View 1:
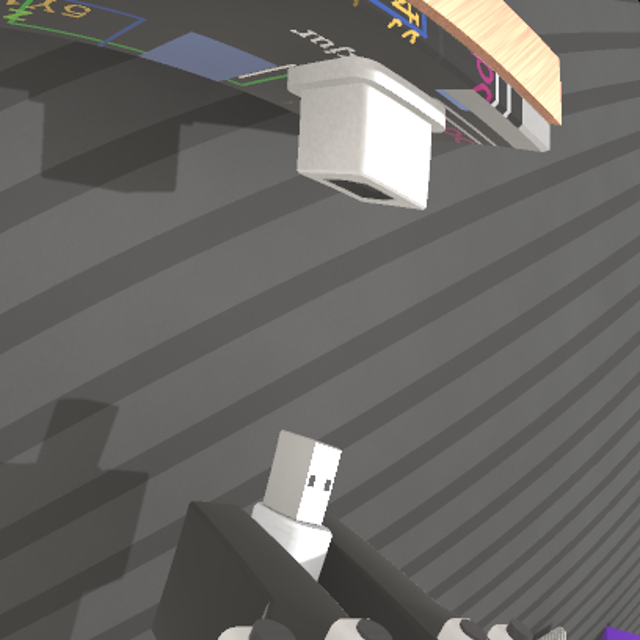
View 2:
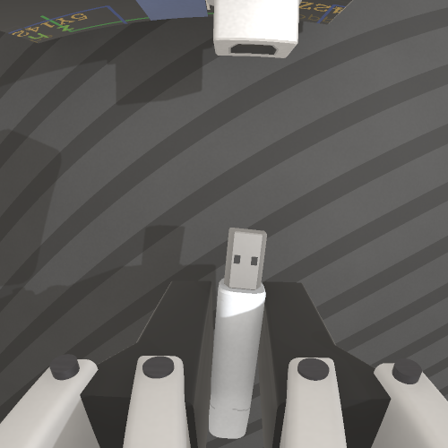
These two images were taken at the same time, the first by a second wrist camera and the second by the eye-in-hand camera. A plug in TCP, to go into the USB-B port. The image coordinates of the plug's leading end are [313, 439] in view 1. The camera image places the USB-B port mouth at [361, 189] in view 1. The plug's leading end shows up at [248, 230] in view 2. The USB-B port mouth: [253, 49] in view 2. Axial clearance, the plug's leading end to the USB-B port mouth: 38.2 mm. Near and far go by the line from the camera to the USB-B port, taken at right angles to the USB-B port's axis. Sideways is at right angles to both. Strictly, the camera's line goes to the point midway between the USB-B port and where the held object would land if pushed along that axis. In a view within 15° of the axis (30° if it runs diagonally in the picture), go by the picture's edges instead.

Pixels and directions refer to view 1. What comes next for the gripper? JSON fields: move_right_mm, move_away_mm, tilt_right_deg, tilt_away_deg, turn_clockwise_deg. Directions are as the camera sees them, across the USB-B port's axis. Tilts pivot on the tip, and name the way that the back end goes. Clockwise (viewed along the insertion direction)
{"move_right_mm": 0.1, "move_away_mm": -0.1, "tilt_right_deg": -3, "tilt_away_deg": 10, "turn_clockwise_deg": 2}
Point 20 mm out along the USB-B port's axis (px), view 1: [342, 322]
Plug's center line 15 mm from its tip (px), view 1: [288, 534]
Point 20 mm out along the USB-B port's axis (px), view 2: [250, 144]
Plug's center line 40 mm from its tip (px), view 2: [230, 392]
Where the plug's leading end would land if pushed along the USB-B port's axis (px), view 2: [253, 49]
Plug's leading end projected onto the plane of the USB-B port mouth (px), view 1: [360, 189]

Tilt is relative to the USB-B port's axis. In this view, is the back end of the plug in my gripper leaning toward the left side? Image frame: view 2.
Yes

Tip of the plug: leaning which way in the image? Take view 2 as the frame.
Right
